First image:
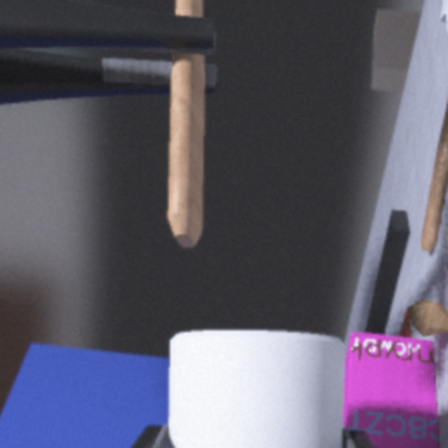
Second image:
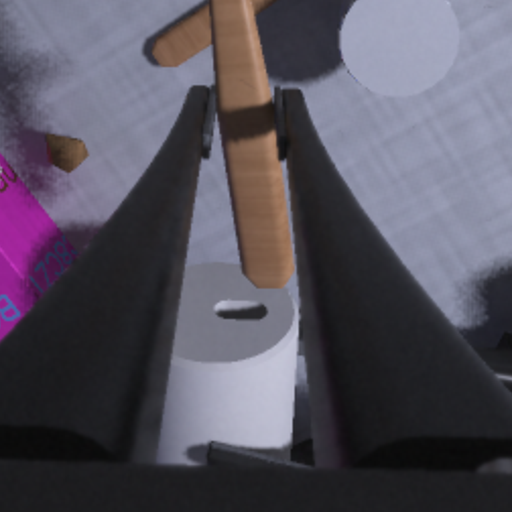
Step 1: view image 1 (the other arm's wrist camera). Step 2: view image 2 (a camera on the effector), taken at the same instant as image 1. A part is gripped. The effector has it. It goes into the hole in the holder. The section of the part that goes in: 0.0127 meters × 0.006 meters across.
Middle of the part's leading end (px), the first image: (185,241)
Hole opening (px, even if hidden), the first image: (255,336)
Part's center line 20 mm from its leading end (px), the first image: (187,160)
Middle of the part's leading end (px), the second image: (270,283)
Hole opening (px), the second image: (240,310)
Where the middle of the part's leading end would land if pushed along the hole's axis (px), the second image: (266,356)
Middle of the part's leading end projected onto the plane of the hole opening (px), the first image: (183,331)

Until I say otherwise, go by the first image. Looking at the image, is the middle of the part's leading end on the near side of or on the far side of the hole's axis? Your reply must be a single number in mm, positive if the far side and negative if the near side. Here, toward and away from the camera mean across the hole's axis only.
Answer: -6.4

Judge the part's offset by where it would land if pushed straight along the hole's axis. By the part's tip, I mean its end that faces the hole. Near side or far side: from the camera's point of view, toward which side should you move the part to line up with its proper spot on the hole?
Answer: Far side

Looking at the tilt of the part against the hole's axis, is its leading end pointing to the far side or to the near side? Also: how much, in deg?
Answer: 9° to the near side

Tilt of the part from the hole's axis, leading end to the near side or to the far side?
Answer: Near side

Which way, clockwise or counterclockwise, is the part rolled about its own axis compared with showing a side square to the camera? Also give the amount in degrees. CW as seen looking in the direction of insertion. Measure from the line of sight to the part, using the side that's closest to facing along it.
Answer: 17° clockwise

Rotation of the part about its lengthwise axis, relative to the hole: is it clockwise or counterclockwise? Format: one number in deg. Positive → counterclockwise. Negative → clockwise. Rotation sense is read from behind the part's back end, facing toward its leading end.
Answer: -9

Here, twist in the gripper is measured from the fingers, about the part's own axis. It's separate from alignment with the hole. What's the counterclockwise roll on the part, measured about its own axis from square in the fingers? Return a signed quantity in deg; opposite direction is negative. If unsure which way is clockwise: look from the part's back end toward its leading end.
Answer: -12

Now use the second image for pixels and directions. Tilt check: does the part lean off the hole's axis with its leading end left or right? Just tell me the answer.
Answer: Right

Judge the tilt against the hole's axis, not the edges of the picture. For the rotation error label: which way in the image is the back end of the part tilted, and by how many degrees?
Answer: Left, 9°
